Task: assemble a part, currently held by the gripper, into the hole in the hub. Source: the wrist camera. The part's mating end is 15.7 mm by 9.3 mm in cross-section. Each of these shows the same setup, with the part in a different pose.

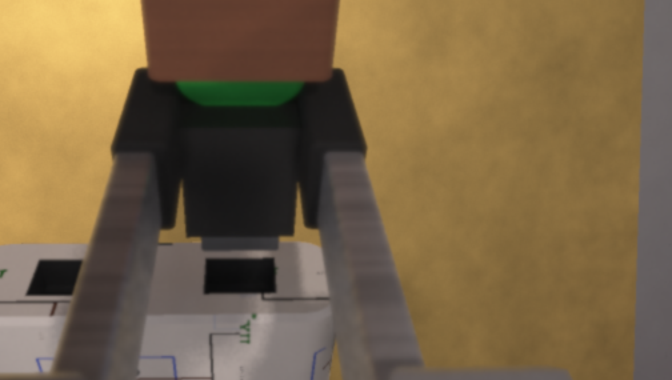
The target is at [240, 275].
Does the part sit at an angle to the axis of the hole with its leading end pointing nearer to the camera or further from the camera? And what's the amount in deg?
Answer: 0 degrees

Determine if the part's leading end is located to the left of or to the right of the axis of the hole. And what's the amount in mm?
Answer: 0.0 mm

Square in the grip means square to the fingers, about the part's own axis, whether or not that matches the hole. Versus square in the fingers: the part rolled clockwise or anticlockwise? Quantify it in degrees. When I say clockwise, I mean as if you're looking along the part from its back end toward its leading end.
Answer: 0 degrees

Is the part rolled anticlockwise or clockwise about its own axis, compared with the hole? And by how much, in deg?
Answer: 0 degrees

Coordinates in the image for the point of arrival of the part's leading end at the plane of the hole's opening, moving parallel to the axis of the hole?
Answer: [240, 275]

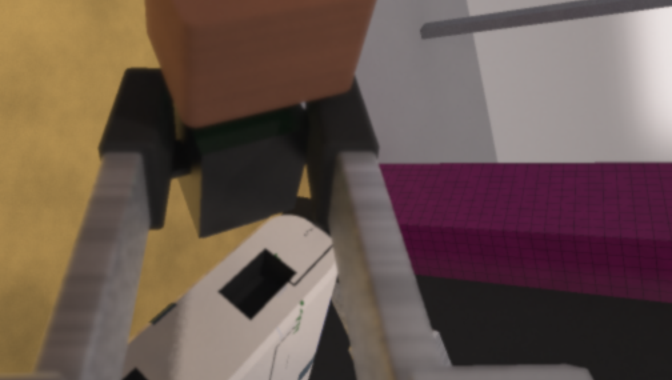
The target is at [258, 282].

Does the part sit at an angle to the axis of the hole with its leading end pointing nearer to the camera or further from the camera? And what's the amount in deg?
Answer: further, 8 degrees

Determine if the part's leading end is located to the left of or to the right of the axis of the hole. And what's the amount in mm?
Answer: left, 8.0 mm

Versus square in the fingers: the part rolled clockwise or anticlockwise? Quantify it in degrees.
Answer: anticlockwise, 21 degrees

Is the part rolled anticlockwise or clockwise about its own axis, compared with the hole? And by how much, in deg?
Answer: clockwise, 26 degrees

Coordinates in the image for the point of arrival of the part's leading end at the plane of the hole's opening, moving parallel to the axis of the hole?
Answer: [226, 246]

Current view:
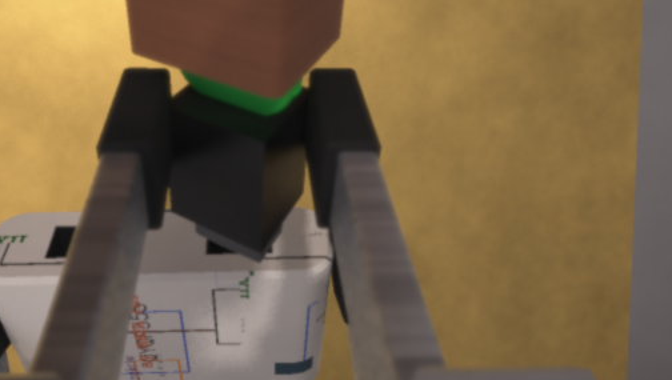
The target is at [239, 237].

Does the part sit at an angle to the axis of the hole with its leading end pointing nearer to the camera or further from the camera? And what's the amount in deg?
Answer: nearer, 3 degrees

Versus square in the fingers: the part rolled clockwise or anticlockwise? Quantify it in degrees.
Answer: clockwise, 31 degrees

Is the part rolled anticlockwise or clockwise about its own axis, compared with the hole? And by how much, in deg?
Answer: clockwise, 31 degrees

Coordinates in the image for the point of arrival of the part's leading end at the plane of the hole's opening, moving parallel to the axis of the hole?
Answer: [240, 278]

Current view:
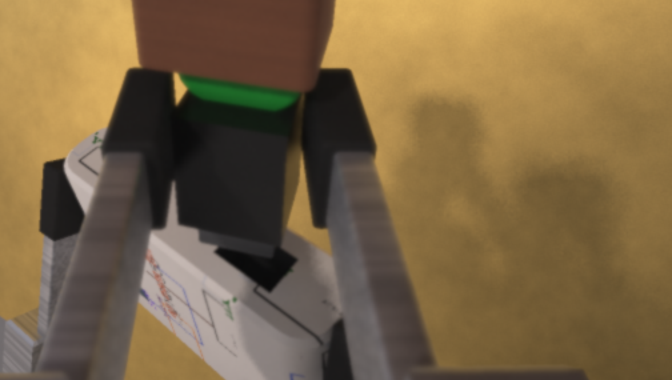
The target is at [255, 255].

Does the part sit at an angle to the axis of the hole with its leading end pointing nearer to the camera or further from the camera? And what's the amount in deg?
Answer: nearer, 6 degrees

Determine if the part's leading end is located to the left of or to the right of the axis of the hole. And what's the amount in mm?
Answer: left, 2.1 mm

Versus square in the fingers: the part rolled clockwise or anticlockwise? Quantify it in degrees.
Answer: clockwise, 16 degrees

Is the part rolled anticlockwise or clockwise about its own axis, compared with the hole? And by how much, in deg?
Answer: anticlockwise, 26 degrees

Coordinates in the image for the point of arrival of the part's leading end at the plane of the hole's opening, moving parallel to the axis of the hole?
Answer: [244, 247]

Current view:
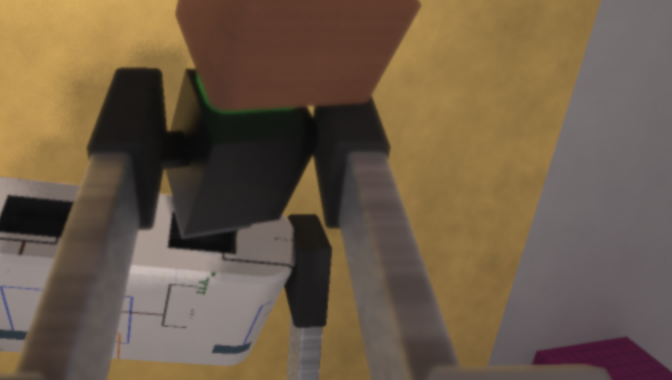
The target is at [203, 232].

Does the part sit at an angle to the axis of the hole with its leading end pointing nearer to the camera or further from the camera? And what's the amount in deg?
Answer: nearer, 4 degrees

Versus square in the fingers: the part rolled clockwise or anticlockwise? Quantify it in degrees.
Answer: anticlockwise, 19 degrees

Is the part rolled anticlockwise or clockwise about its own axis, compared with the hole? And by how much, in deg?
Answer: anticlockwise, 19 degrees

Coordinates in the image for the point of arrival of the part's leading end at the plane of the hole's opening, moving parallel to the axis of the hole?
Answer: [203, 245]

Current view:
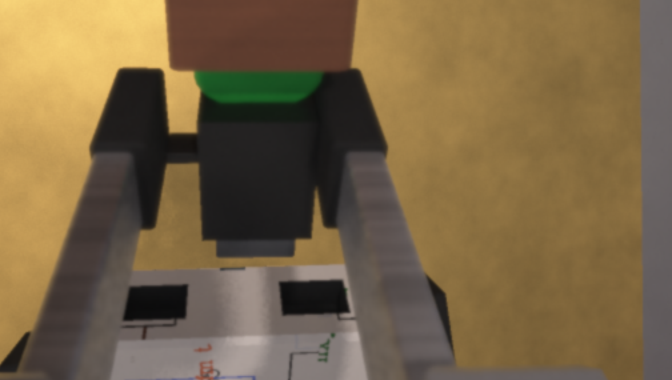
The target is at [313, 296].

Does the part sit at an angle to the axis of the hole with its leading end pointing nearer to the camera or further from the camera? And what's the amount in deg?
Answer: nearer, 2 degrees

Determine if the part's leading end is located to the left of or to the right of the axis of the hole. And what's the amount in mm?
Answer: left, 13.8 mm

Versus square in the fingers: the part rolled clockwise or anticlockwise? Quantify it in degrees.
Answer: 0 degrees

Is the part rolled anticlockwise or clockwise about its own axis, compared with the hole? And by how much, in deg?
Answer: clockwise, 1 degree

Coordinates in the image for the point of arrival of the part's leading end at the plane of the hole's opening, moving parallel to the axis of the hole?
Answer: [253, 316]

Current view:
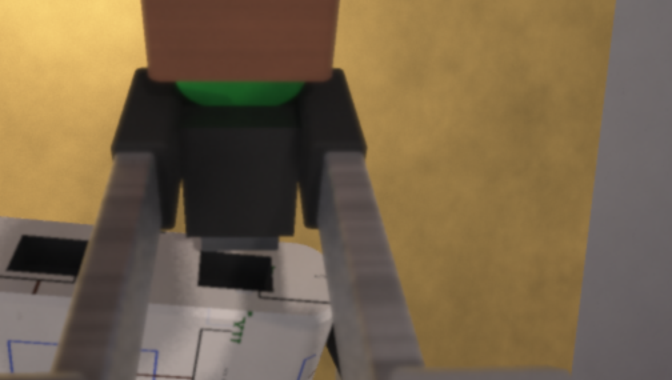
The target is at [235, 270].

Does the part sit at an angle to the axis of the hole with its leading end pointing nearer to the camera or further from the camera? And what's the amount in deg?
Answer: further, 3 degrees

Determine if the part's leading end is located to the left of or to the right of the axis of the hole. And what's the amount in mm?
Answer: left, 0.6 mm

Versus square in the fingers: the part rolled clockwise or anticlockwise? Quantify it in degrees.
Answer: 0 degrees

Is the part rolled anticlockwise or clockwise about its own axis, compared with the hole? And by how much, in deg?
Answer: 0 degrees

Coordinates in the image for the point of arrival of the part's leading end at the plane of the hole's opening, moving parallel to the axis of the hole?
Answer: [234, 260]

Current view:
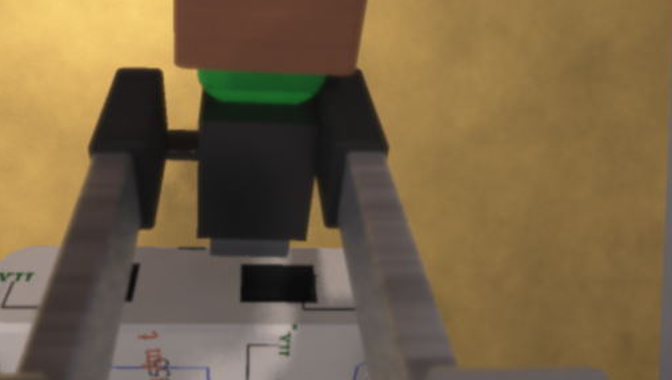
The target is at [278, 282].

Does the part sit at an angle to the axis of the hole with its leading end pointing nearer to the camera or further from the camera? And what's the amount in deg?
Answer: nearer, 4 degrees

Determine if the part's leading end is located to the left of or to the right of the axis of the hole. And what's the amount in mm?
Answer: left, 6.5 mm

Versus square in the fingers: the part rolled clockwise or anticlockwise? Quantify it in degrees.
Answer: 0 degrees

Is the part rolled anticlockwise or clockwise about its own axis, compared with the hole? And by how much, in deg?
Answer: anticlockwise, 1 degree

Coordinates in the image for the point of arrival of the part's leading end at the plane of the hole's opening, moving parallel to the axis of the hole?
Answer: [248, 270]
